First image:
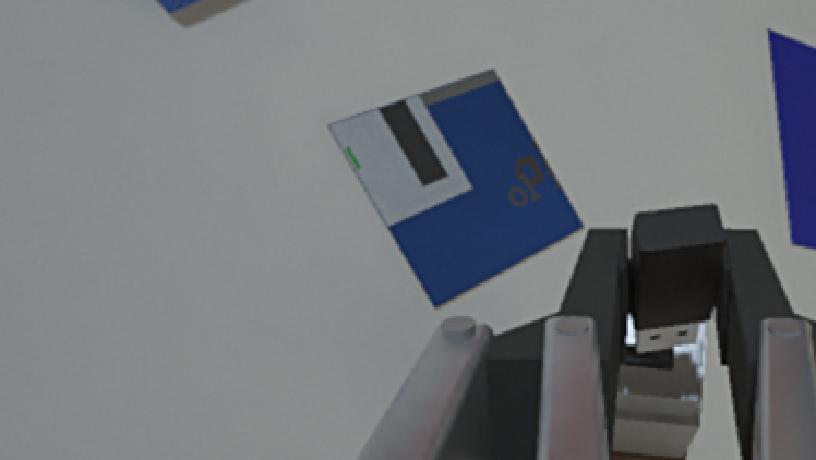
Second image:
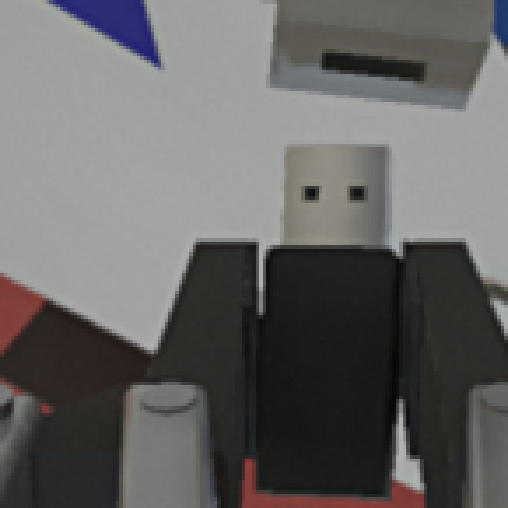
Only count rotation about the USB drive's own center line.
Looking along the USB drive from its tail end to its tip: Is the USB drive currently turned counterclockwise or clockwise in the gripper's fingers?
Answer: Counterclockwise
